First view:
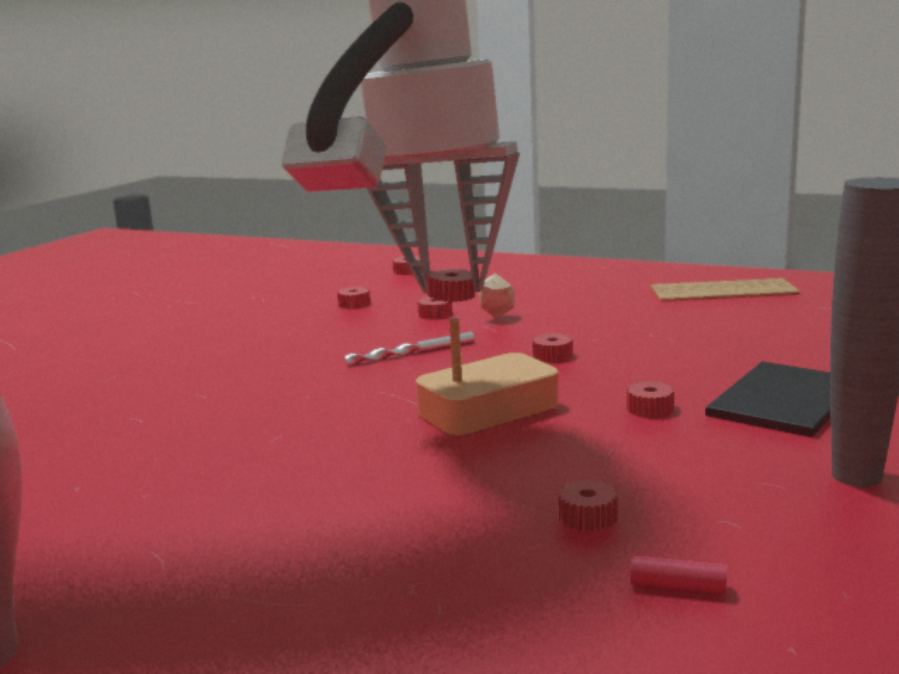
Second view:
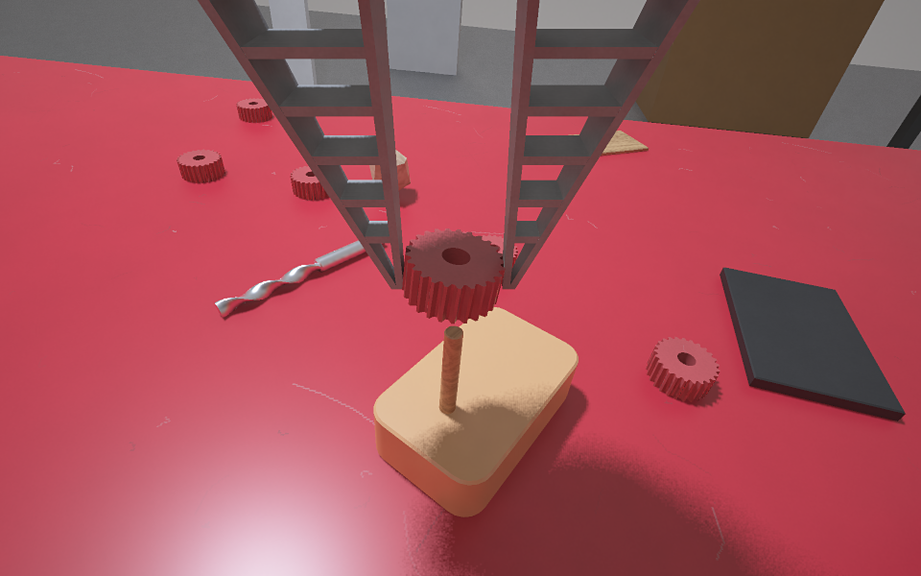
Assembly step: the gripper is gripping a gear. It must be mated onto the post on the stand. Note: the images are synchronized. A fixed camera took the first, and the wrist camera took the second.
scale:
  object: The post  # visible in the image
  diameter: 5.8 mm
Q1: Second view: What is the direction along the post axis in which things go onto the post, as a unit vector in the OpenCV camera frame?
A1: [-0.07, 0.77, 0.63]
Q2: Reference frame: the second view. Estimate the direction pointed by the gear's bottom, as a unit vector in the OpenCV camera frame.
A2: [-0.15, 0.77, 0.63]
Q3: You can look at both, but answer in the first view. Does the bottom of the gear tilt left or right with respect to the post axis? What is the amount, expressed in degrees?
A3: Left, 4°
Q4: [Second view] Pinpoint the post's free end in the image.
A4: [454, 331]
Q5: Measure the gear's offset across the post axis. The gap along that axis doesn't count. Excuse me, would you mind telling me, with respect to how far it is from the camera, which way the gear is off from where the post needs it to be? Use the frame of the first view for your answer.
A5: Too far from the camera
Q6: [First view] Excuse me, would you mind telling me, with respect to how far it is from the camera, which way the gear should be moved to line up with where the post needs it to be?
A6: Nearer the camera
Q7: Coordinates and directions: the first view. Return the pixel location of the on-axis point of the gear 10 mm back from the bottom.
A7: [451, 278]
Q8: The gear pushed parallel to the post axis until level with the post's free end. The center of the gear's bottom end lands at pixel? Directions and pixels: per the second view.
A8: [447, 324]
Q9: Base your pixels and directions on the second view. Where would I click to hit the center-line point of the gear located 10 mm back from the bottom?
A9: [455, 262]
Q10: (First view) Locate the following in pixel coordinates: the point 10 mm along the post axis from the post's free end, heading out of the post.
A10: [453, 302]
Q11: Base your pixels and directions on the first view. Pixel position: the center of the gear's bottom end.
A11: [451, 295]
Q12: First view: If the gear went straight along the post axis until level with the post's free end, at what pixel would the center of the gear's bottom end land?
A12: [452, 318]
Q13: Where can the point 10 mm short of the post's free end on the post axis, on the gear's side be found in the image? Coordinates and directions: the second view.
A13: [456, 306]
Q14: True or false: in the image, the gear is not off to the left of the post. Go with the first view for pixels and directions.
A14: False
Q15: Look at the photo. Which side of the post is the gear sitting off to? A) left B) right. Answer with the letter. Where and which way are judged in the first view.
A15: A
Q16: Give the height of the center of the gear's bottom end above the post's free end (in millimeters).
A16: 13.5 mm
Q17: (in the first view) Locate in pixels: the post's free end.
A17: [454, 319]
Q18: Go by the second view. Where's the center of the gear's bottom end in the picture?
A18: [450, 290]
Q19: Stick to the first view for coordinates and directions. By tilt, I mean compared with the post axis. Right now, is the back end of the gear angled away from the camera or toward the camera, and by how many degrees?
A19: Toward the camera, 2 degrees
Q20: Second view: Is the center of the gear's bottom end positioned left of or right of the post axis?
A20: Left
